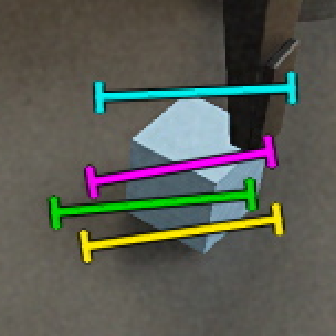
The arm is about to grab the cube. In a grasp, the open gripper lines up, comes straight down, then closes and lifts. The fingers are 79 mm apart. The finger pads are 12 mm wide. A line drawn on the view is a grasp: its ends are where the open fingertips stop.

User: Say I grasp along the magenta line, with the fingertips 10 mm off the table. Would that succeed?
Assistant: No
